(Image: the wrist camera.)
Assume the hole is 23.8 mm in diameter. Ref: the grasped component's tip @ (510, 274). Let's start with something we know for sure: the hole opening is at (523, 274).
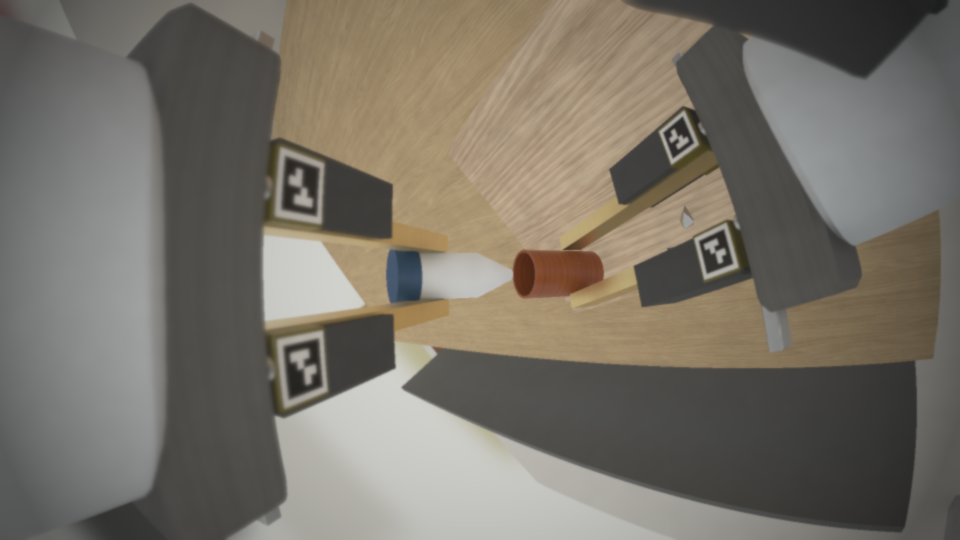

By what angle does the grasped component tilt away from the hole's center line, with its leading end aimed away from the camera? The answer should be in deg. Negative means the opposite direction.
3
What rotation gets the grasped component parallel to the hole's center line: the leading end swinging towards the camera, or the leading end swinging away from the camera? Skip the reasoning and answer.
Towards
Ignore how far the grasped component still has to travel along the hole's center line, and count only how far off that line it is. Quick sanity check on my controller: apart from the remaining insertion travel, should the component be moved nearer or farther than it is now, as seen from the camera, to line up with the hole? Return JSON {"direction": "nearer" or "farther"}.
{"direction": "farther"}
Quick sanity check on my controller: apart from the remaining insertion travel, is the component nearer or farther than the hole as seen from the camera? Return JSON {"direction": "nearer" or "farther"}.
{"direction": "nearer"}
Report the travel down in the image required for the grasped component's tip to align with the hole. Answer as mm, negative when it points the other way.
0
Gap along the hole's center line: 10 mm
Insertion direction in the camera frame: [0.93, -0.01, 0.37]
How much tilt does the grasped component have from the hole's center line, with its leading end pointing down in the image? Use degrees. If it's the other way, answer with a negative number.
0
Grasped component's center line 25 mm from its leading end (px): (466, 275)
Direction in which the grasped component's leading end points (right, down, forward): [0.91, -0.01, 0.42]
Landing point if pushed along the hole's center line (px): (526, 274)
